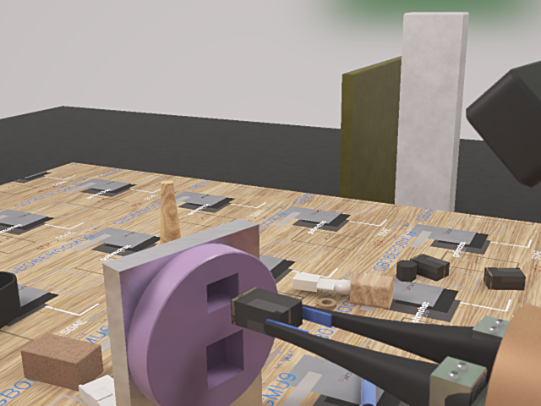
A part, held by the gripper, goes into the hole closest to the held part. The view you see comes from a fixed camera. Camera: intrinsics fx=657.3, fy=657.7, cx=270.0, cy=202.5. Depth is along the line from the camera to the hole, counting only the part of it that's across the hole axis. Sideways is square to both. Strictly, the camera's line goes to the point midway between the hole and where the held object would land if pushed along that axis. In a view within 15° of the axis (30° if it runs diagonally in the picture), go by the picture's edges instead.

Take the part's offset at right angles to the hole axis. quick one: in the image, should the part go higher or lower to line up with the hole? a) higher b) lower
a

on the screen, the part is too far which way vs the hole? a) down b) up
a

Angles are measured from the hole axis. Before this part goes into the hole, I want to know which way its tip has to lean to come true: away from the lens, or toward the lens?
Away from the lens

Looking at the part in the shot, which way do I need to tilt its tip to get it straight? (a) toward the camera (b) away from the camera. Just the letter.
b

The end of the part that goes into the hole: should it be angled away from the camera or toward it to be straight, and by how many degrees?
Away from the camera, 5°

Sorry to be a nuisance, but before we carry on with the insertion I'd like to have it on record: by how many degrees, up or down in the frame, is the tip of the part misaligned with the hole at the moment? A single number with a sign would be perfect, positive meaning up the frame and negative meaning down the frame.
-6°

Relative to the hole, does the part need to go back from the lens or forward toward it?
Forward toward the lens, 5 mm.

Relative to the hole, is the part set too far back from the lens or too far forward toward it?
Too far back from the lens, 5 mm.

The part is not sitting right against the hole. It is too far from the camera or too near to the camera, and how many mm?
Too far from the camera, by 5 mm.
